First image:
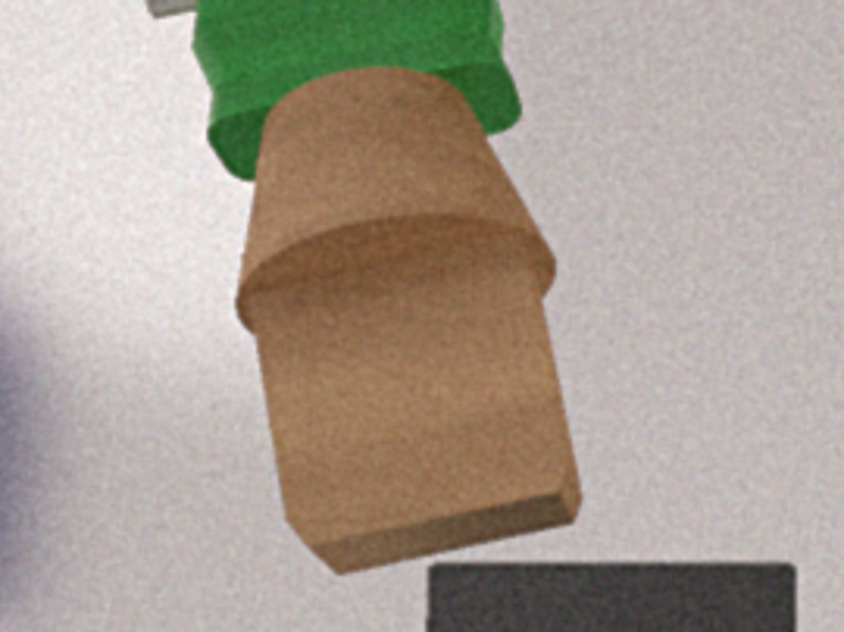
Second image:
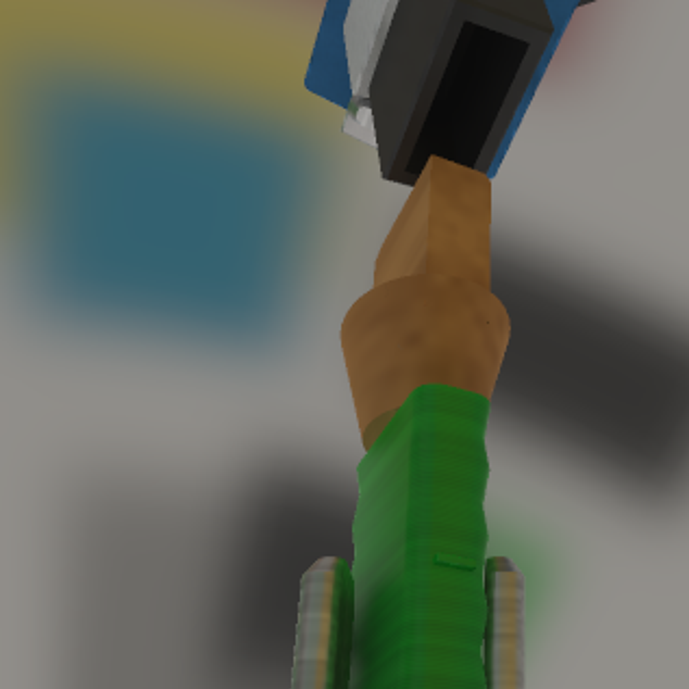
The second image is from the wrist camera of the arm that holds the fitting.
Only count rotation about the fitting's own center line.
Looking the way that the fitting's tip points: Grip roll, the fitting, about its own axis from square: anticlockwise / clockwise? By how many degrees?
26 degrees clockwise

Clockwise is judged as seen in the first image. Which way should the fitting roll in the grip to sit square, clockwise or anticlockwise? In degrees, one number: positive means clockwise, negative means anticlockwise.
+26

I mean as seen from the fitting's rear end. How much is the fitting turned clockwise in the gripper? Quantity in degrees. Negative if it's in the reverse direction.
+26
